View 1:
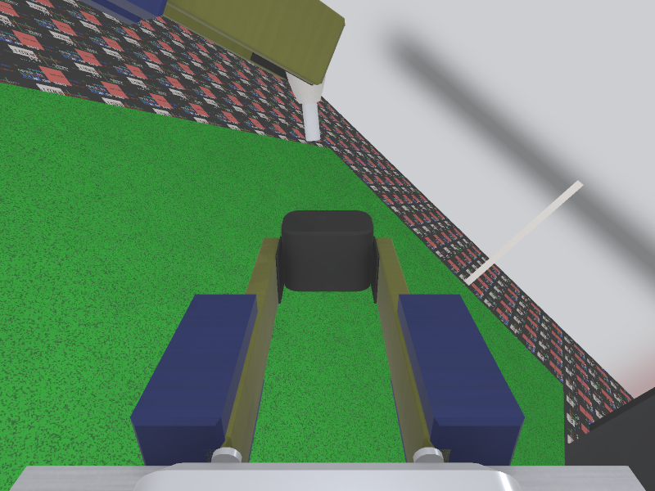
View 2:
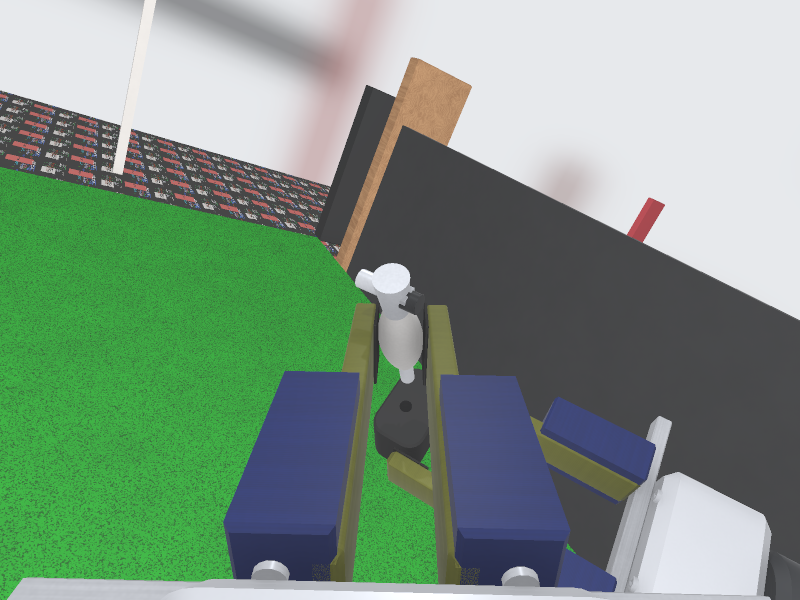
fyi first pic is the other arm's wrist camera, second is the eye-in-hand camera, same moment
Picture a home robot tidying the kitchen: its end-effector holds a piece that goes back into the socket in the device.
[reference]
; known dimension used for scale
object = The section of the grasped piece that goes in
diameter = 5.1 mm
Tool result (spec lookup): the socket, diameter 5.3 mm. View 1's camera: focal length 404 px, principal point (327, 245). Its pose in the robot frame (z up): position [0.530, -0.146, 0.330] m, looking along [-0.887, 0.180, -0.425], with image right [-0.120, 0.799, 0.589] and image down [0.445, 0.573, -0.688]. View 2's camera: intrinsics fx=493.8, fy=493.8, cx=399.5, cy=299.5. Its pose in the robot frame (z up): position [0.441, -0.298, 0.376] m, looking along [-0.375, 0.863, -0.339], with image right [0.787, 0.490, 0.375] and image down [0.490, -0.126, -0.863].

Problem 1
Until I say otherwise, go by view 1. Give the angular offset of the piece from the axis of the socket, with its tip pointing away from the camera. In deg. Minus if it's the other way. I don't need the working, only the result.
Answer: -4

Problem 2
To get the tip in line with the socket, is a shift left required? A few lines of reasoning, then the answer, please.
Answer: Tip at (313, 139), socket at (322, 218)
Gap along the axis ≈ 30.2 mm
Pushed straight in, it lands at (314, 219)
Its miss has a component of 7.8 px left
Scale that way ≈ 2.62 px/mm
Offset = 7.8 / 2.62 = 3.0 mm
=> No

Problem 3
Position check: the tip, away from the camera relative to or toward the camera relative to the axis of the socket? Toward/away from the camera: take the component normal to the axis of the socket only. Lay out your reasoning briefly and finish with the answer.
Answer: View 1: tip at (313, 139), socket at (322, 218)
View 2: tip at (407, 377), socket at (405, 406)
Let g be the gap along the axis, d the offset away from view 1's camera, and s the offset to the right in view 1
s ≈ -3.0 mm
In view 1 it looks 27.1 mm out along the axis: 0.92 g + 0.39 d = 27.1
In view 2 it looks 0.1 mm across the axis (right is positive): -0.89 d + 0.45 s = 0.1
Solving: g = 30.1 mm, d = -1.6 mm
=> Toward
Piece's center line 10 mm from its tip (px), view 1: (310, 109)
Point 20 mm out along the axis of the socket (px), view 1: (321, 167)
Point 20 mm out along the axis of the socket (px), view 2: (406, 382)
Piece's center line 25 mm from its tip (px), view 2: (401, 342)
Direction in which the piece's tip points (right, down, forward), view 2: [0.09, 0.58, 0.81]
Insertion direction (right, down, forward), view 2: [-0.01, 0.62, 0.78]
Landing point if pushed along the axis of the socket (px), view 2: (405, 414)

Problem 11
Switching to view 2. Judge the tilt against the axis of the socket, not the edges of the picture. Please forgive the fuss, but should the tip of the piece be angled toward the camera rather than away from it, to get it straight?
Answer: Yes

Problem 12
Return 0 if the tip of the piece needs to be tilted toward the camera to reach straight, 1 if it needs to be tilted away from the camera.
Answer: 0
